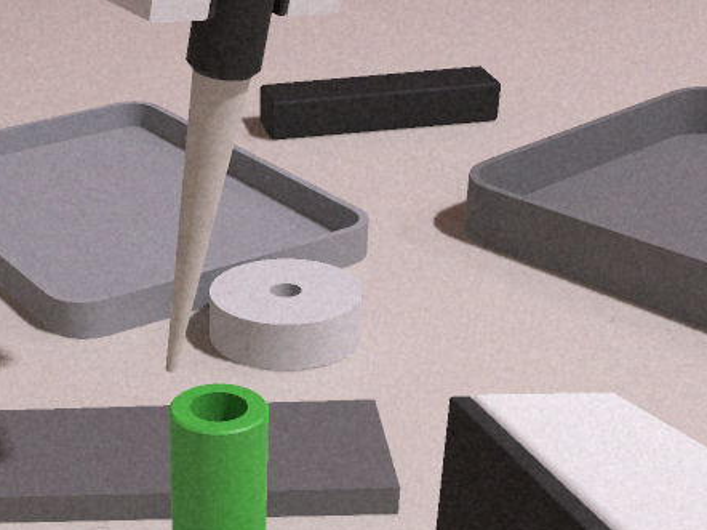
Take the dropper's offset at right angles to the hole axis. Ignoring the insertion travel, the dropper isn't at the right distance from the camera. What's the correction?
Move it farther from the camera.

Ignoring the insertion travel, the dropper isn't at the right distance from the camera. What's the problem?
It's too close to the camera.

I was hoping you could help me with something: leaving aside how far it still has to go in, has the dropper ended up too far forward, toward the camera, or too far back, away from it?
forward

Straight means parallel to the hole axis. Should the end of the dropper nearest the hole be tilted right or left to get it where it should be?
right

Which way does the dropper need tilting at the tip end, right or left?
Right

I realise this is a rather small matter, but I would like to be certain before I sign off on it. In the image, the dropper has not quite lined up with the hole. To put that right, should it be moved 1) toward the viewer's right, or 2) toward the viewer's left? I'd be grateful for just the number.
1

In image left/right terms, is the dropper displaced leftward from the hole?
Yes

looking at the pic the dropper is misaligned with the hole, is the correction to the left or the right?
to the right
